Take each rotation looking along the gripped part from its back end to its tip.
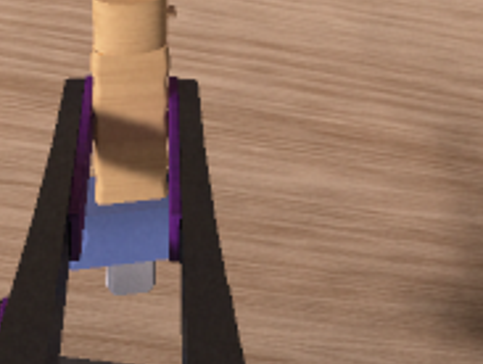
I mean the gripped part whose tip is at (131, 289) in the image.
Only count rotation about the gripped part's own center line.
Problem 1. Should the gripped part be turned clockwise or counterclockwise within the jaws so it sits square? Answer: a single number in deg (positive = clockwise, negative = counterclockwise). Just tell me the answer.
8.8
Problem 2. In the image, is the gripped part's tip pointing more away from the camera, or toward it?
Away
